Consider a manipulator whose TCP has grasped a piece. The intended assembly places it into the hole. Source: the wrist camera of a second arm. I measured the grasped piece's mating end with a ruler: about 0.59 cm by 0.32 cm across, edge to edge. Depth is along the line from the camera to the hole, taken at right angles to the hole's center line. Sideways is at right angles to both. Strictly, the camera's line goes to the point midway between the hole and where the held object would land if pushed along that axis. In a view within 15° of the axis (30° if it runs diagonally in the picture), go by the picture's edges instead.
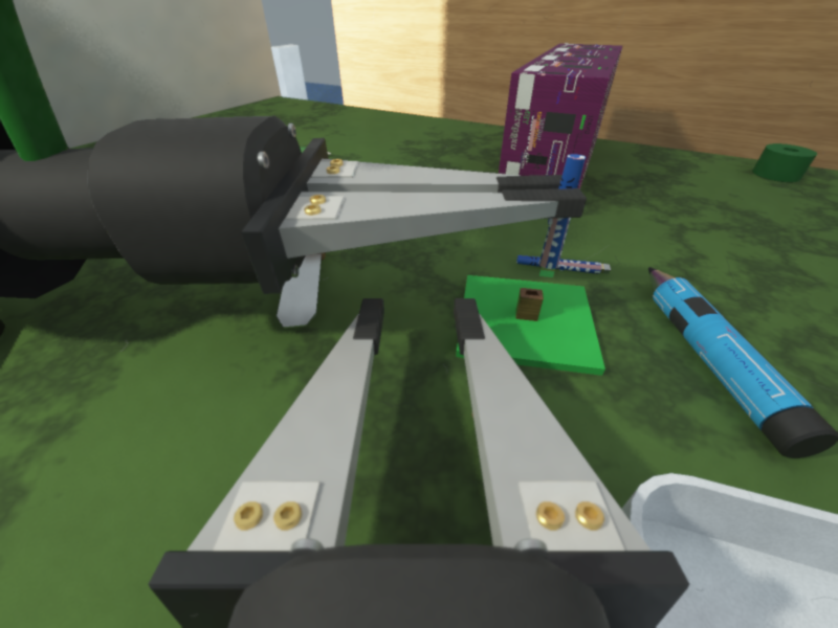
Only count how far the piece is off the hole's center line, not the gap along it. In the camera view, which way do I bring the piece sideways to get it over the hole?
To the left
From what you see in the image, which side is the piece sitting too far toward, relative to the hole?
The right
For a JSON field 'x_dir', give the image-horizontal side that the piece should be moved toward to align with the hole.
left
